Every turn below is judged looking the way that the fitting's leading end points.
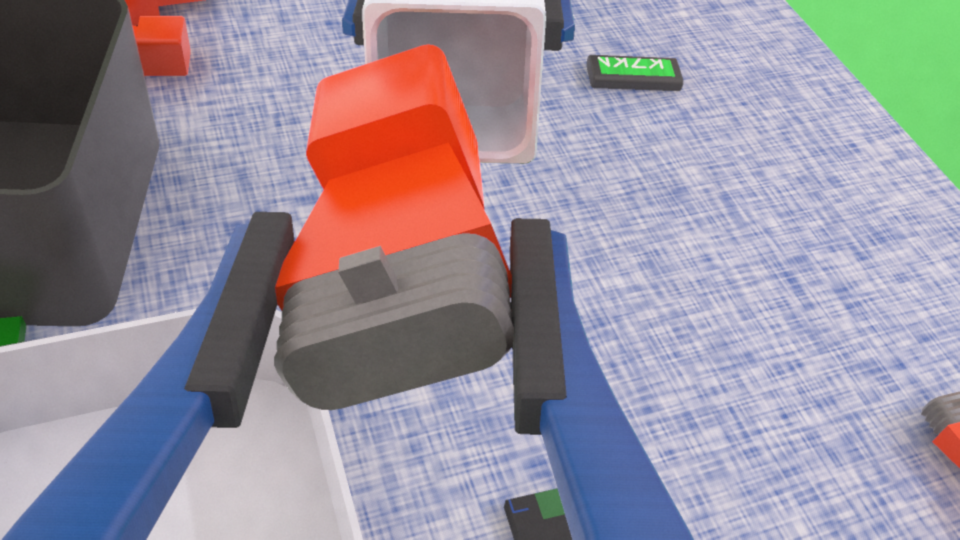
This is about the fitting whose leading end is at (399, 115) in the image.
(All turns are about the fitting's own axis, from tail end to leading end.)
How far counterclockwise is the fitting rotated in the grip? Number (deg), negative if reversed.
+19
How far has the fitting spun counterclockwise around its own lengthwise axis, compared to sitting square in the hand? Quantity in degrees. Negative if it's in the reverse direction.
+19
